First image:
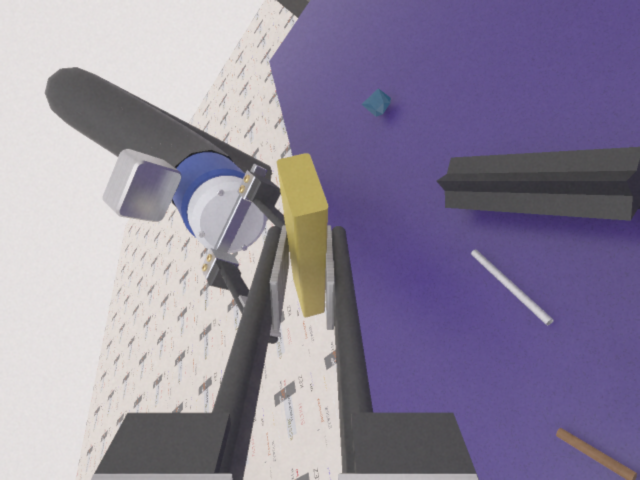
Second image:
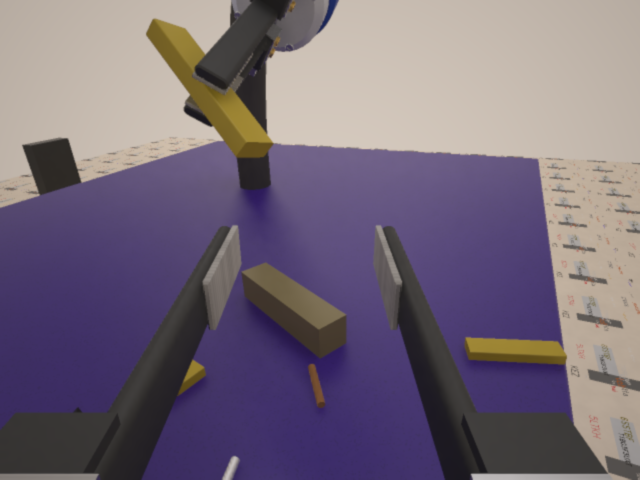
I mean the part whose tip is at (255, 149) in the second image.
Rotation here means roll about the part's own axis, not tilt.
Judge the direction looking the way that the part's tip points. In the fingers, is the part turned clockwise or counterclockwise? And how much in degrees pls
16° counterclockwise
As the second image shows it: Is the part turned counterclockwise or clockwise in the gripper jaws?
clockwise
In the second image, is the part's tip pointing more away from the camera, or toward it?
toward
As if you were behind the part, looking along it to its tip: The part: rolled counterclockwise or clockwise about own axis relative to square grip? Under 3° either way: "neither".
counterclockwise
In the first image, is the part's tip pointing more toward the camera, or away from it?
away
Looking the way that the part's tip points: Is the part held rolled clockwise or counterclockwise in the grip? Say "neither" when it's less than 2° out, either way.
counterclockwise
